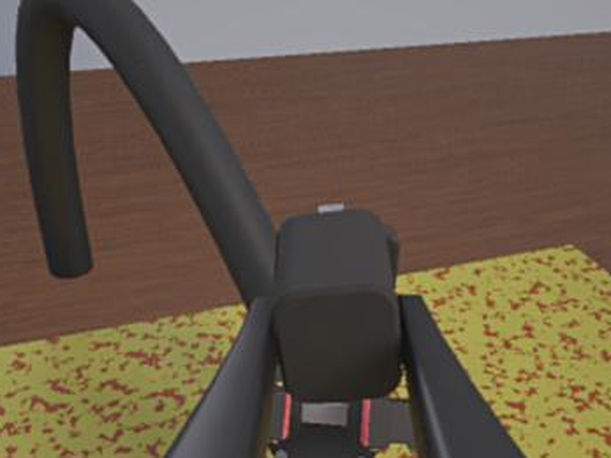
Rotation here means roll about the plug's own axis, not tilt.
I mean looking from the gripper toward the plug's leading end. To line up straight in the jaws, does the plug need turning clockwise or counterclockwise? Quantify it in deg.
Clockwise, 5°
